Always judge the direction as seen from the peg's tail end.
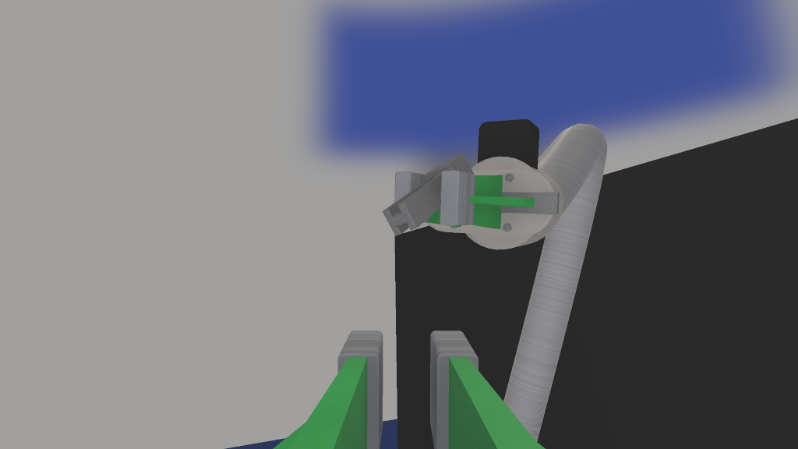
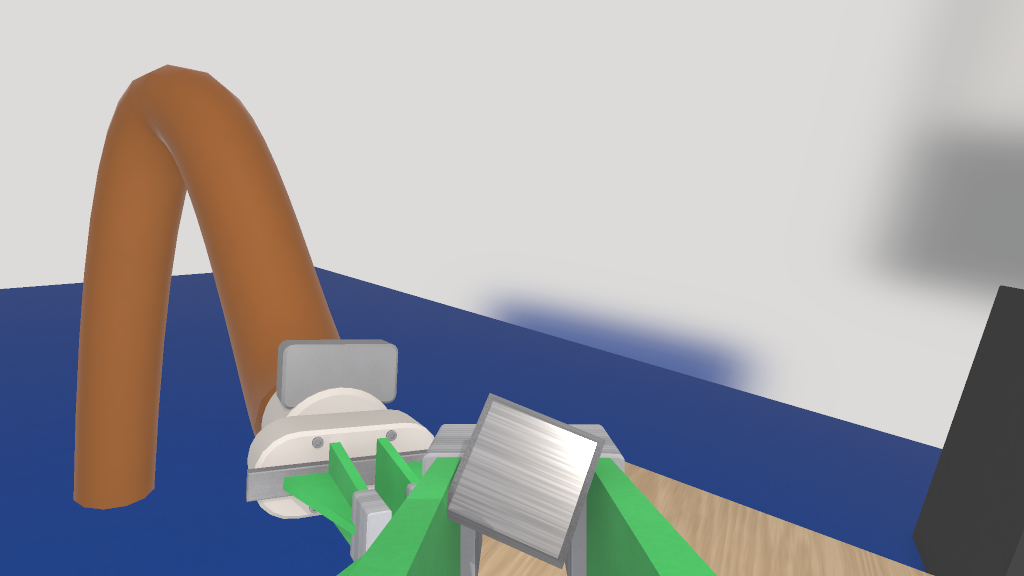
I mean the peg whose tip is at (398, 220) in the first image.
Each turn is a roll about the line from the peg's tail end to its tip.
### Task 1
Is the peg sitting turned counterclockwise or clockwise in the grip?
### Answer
Clockwise
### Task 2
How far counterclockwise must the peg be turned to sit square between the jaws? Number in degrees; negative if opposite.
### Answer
+21.9
